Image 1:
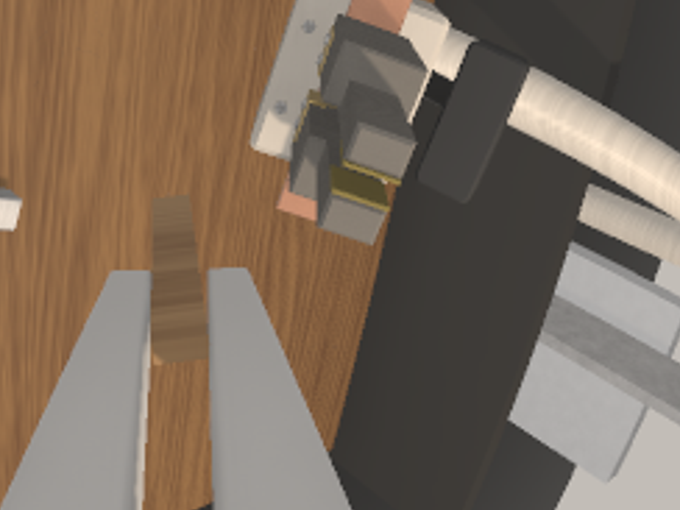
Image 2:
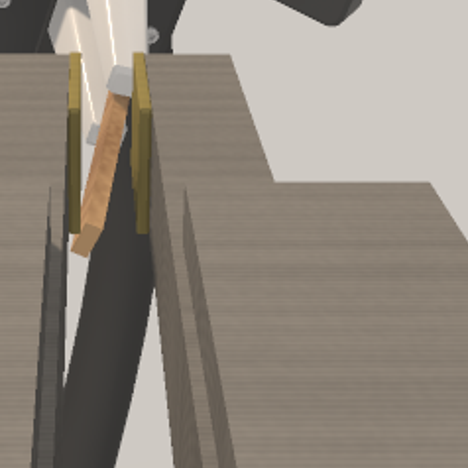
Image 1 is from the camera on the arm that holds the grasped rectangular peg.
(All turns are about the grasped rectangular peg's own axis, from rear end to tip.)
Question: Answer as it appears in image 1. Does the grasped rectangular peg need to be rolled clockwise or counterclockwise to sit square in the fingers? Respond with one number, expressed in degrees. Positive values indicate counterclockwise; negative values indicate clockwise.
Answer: -5
